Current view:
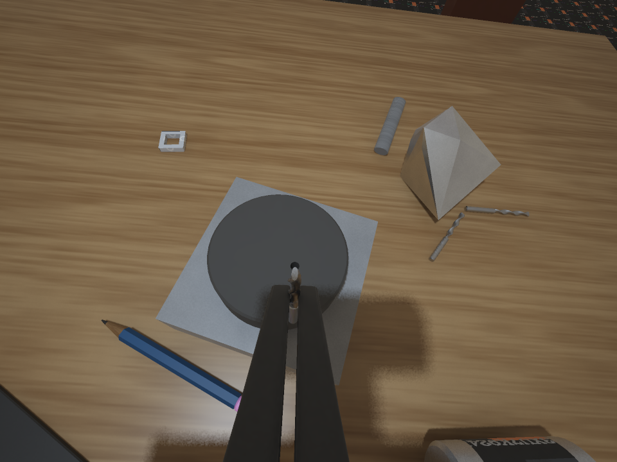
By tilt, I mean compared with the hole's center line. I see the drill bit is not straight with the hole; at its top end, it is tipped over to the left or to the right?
It is tipped to the left.
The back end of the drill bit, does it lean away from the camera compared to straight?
Yes
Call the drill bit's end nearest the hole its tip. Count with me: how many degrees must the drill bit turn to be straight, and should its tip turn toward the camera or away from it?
2 degrees, away from the camera.
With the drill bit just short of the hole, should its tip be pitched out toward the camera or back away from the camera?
Back away from the camera
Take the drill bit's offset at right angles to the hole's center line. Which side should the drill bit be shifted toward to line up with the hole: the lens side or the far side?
the far side
